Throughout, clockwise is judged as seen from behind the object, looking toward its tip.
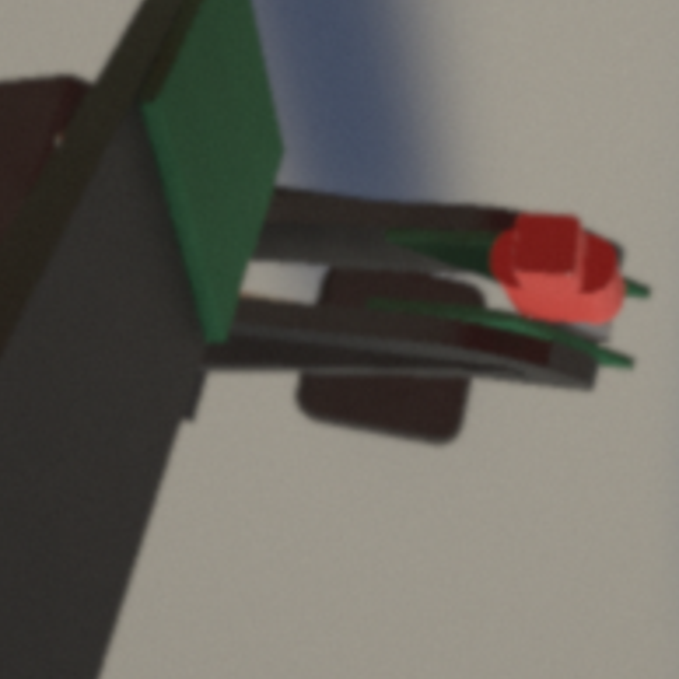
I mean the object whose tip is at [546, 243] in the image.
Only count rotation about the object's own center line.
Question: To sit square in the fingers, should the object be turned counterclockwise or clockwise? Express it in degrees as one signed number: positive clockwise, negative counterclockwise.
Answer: -8
